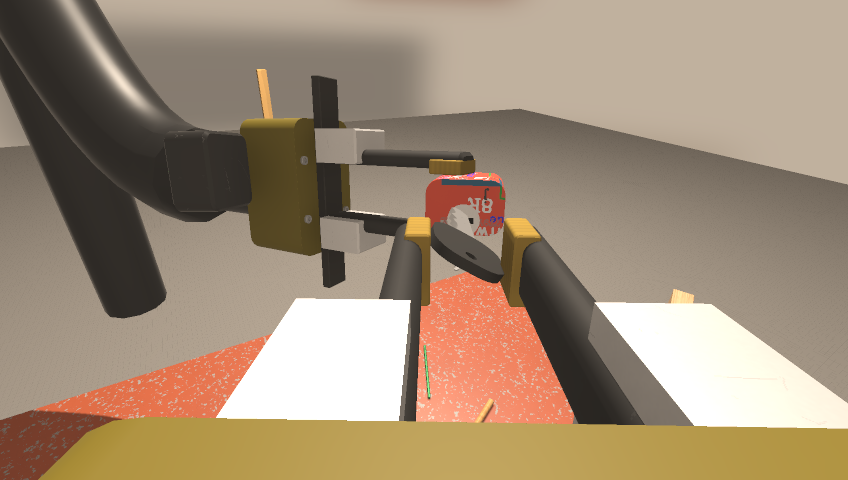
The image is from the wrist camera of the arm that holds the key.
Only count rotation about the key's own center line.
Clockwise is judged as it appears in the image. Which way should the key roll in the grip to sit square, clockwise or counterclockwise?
Counterclockwise

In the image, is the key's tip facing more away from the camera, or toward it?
Away

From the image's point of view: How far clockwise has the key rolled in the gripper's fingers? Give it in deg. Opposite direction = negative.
29
